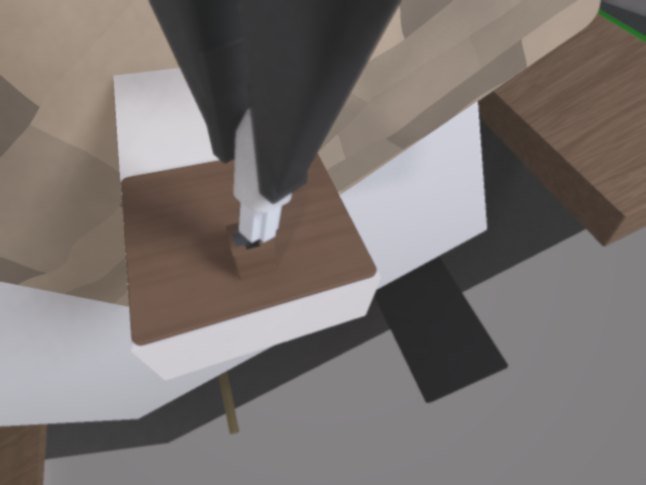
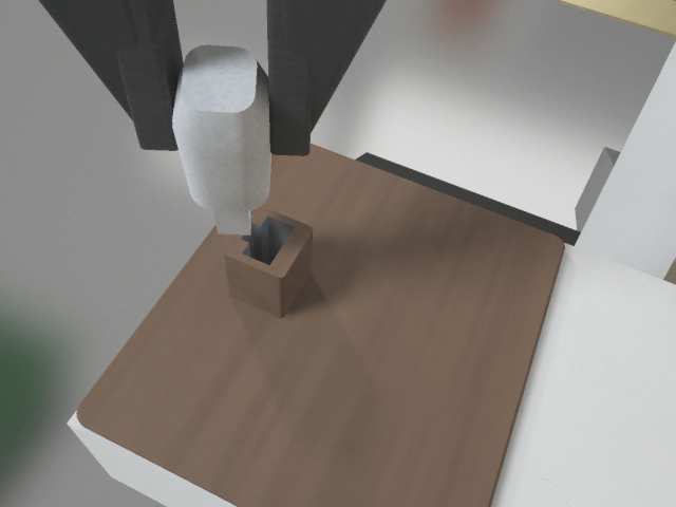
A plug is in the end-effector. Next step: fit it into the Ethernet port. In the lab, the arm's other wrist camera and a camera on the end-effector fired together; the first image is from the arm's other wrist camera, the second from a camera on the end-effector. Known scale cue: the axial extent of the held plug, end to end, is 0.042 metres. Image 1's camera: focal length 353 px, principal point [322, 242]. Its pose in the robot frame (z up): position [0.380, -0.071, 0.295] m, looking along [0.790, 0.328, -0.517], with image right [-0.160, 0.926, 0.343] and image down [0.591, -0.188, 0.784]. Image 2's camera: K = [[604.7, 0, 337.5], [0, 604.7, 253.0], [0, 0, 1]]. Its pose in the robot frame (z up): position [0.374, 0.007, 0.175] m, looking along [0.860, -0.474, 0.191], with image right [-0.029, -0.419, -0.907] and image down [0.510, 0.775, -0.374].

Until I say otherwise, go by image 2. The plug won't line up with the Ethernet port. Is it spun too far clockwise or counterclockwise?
It's spun 26° too far counterclockwise.
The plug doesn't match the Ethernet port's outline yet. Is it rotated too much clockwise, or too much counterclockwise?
It's rotated too much counterclockwise.
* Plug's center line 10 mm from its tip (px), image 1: [261, 208]
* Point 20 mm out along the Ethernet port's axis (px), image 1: [243, 200]
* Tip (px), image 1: [258, 230]
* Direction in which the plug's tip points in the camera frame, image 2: [-0.10, 0.38, 0.92]
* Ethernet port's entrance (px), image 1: [249, 236]
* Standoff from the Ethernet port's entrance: 10 mm
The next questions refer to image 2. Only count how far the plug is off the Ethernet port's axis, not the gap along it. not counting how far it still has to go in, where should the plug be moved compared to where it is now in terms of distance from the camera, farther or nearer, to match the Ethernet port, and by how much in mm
nearer, 1 mm
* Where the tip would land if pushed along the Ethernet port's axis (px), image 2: [239, 238]
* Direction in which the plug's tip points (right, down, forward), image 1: [-0.21, 0.70, 0.69]
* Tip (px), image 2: [236, 209]
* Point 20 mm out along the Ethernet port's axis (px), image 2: [266, 178]
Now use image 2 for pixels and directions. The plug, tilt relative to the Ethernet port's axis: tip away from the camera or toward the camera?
Away
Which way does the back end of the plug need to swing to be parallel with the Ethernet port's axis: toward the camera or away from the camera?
Away
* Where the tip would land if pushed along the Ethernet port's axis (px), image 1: [260, 246]
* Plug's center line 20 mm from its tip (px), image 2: [229, 158]
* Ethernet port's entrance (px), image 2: [268, 240]
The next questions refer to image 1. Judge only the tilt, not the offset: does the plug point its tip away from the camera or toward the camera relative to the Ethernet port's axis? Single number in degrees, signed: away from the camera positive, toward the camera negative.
-8
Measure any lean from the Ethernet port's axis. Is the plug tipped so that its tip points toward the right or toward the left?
Its tip points toward the left.
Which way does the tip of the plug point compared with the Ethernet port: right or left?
Left
